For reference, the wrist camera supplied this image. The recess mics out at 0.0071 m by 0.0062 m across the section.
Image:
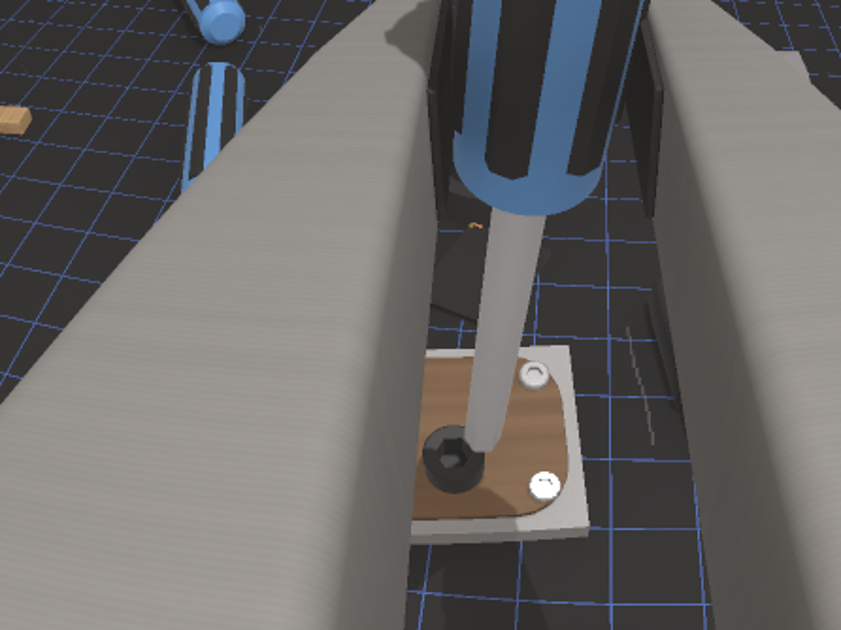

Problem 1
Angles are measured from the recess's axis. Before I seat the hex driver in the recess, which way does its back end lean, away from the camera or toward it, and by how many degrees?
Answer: Away from the camera, by 3 degrees.

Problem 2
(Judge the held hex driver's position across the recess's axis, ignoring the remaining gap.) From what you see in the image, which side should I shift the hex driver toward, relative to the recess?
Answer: The left

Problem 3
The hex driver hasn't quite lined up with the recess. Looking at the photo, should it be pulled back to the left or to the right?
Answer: It should be pulled back to the left.

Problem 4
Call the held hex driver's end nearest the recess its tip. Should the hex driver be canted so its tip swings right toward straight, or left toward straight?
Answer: Right

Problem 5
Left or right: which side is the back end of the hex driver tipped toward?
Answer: Right

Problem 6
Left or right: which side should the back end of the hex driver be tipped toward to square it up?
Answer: Left
